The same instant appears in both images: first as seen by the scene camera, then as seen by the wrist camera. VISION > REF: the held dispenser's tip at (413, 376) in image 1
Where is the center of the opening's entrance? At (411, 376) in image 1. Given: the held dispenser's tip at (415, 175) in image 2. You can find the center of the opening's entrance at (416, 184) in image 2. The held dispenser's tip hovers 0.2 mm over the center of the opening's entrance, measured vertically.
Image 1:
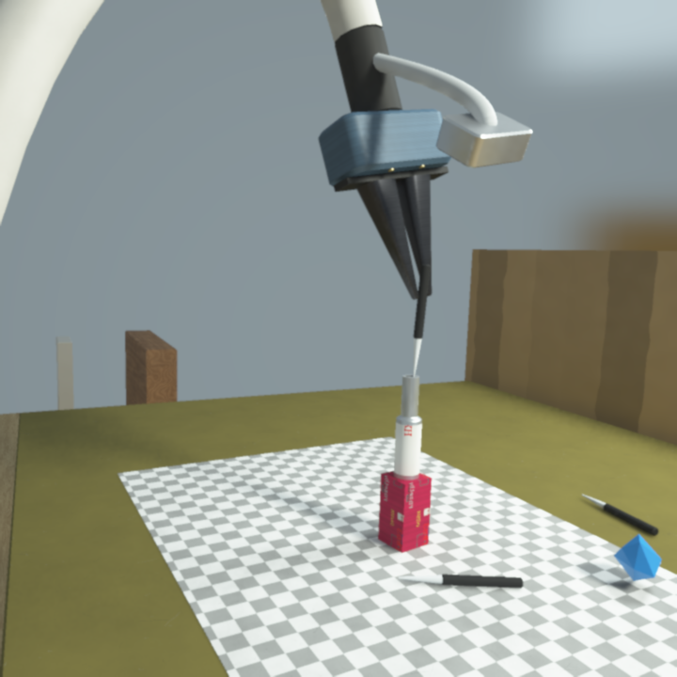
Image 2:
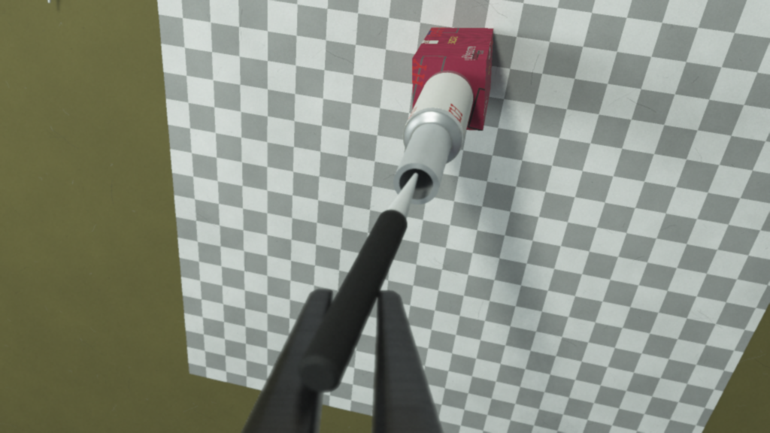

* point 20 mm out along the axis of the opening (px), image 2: (405, 213)
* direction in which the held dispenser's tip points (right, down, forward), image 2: [0.22, -0.42, 0.88]
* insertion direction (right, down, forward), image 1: [-0.03, 0.99, 0.13]
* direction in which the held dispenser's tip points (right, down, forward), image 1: [-0.09, 0.98, 0.17]
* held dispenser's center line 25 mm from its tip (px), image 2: (400, 206)
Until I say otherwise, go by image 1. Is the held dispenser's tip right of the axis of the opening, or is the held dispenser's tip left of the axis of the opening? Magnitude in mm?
2.3 mm right
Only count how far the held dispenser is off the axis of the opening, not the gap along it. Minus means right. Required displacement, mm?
2.3 mm
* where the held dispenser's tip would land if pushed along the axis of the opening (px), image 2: (415, 175)
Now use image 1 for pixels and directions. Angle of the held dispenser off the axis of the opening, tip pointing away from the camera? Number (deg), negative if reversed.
1.8
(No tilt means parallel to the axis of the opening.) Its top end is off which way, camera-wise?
Toward the camera.
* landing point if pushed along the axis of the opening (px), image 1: (413, 376)
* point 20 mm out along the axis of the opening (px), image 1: (412, 354)
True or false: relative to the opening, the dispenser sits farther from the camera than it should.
False
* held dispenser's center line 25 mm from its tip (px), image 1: (416, 349)
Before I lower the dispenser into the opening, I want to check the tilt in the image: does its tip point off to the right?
No
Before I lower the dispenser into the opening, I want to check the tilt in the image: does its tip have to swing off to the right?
Yes
